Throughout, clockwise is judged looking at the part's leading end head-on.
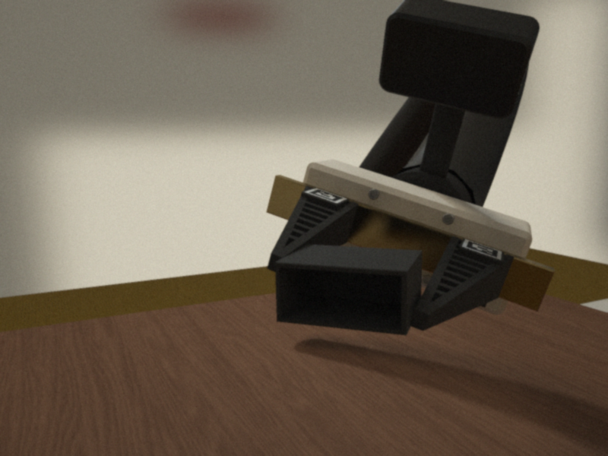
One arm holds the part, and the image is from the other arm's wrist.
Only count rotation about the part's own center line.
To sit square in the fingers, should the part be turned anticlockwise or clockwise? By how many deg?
Clockwise, 17°
